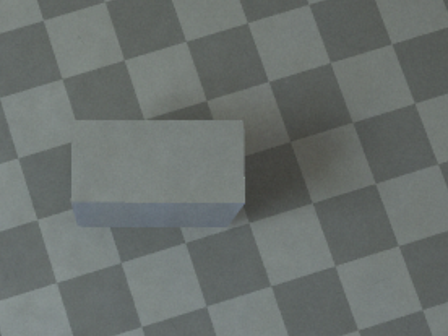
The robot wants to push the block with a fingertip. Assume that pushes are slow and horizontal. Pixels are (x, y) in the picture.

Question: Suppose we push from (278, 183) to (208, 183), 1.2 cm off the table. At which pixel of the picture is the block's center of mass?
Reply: (154, 177)

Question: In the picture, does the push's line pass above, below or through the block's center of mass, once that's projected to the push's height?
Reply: Through it

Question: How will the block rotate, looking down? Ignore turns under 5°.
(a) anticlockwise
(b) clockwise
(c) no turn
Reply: c
